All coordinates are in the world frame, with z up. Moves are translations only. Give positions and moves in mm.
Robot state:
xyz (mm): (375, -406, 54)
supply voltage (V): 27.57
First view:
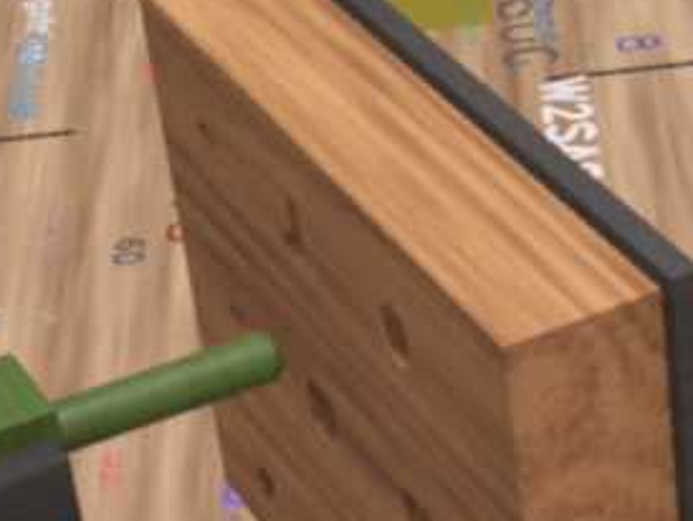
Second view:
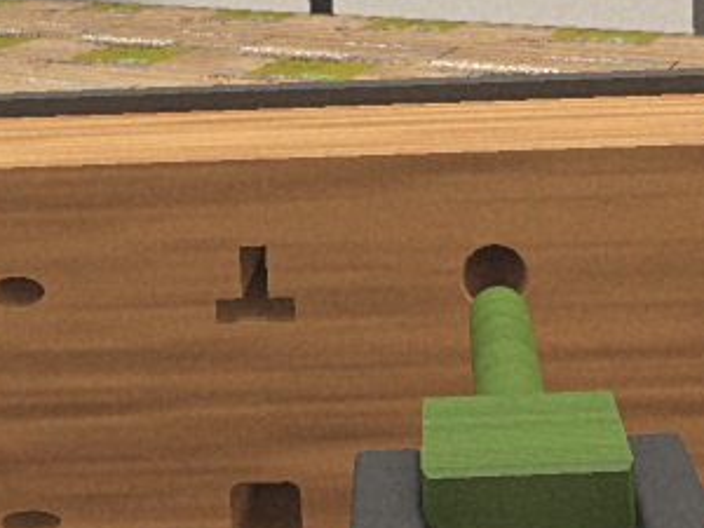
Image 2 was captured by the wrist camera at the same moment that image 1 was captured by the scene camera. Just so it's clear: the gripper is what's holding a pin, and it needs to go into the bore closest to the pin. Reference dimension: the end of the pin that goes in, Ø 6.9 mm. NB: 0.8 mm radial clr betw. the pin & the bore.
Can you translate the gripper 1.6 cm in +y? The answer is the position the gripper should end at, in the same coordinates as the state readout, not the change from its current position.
(375, -390, 54)
